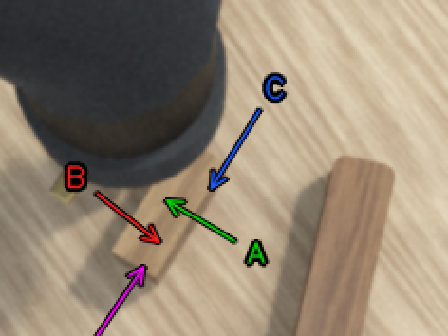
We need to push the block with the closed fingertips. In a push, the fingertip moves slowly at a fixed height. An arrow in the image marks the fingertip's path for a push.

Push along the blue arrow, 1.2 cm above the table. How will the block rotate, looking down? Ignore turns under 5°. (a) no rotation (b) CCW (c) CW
c
